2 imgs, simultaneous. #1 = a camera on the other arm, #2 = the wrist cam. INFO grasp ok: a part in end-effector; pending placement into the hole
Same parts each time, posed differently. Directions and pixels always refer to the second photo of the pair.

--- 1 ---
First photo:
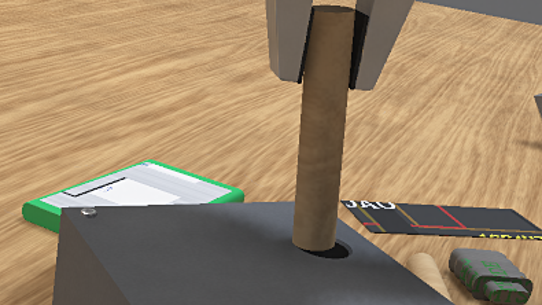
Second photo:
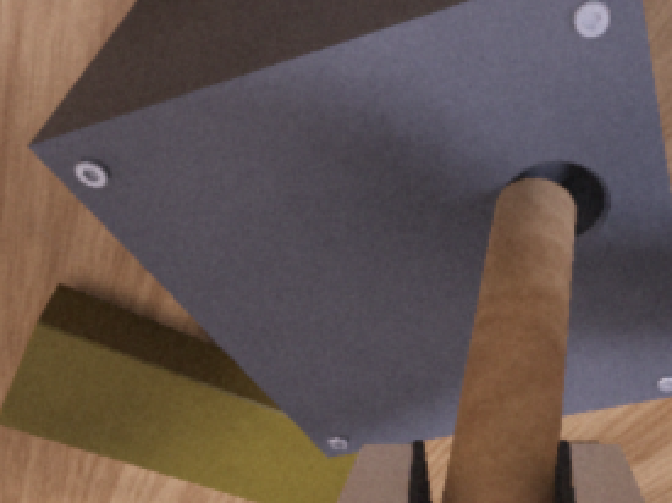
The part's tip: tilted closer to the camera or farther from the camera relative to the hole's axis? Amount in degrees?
1.0° farther
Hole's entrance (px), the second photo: (554, 207)
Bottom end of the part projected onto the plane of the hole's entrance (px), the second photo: (535, 207)
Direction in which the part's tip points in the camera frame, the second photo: [0.12, -0.75, 0.65]

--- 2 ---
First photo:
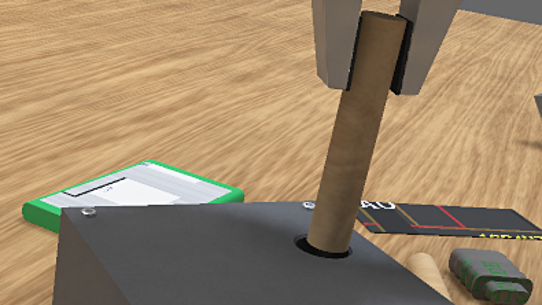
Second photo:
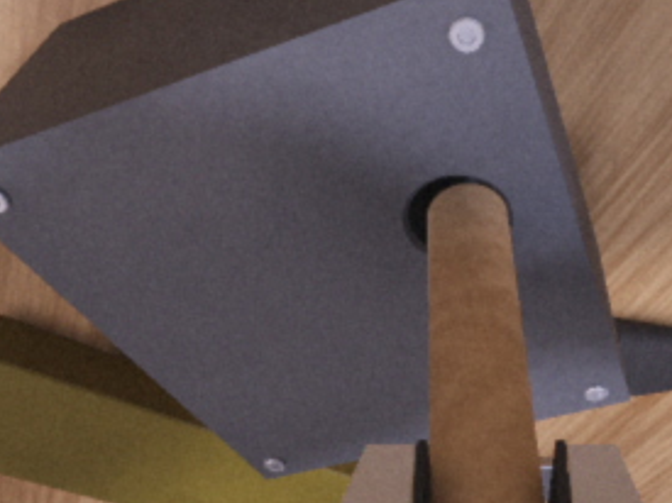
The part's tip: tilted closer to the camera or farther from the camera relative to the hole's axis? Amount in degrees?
0.0°
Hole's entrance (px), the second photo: (457, 221)
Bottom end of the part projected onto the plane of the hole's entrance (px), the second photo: (467, 215)
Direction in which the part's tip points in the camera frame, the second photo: [-0.07, -0.74, 0.67]

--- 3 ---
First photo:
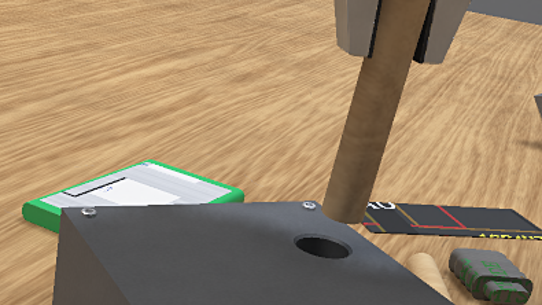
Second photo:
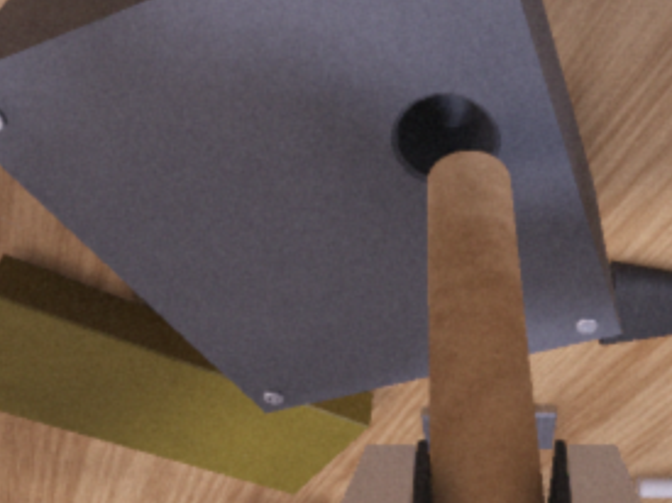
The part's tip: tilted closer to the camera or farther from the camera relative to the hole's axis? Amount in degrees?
5.1° closer
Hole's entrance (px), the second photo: (445, 142)
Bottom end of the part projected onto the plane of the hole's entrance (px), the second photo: (468, 142)
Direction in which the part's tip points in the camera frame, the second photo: [-0.06, -0.82, 0.57]

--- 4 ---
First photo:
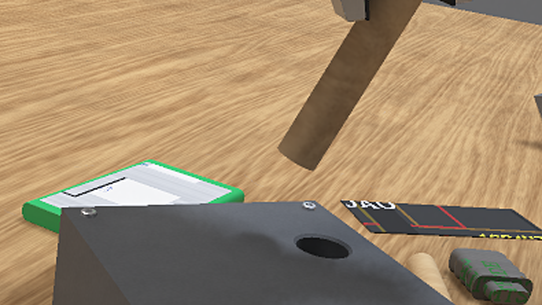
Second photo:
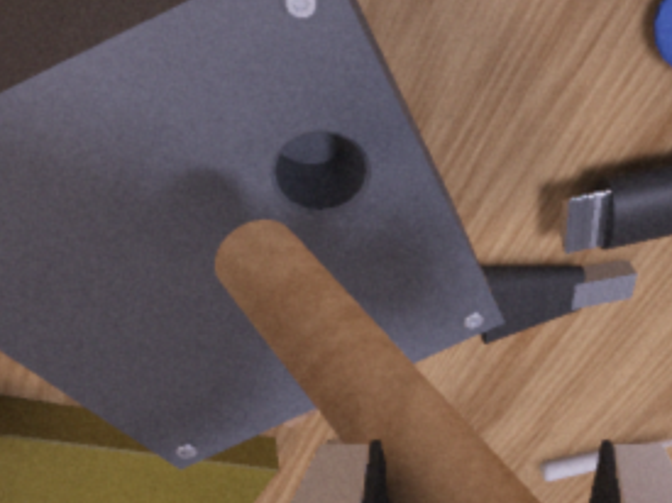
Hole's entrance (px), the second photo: (322, 175)
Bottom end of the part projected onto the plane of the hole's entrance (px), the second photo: (247, 165)
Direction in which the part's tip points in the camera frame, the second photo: [-0.62, -0.59, 0.52]
